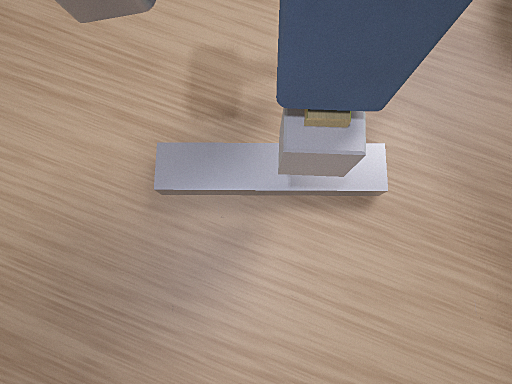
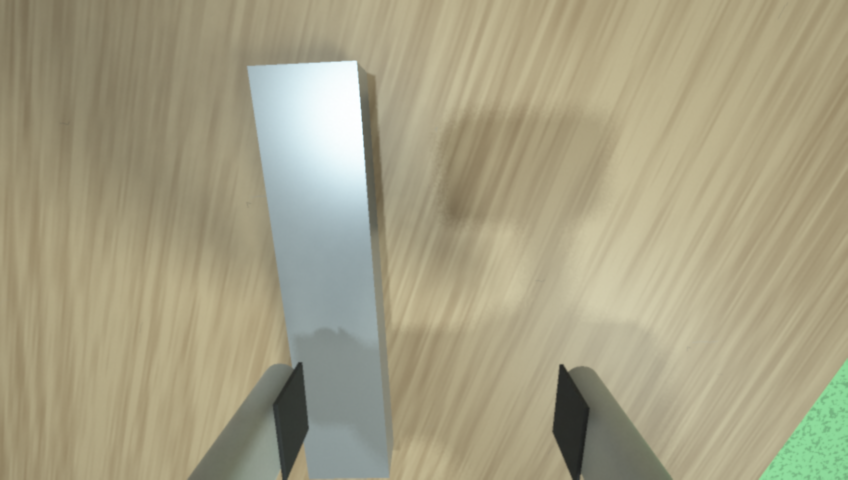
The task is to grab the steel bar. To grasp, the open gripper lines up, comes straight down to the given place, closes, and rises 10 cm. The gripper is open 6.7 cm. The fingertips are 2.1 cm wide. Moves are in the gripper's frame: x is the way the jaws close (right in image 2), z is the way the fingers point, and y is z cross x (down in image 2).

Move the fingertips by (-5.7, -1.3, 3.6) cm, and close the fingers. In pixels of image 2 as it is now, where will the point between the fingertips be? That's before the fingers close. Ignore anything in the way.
(270, 296)

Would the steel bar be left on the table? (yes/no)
yes

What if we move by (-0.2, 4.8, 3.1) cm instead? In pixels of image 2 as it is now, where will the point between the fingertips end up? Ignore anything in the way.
(424, 450)

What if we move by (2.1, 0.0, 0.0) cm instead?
(509, 398)
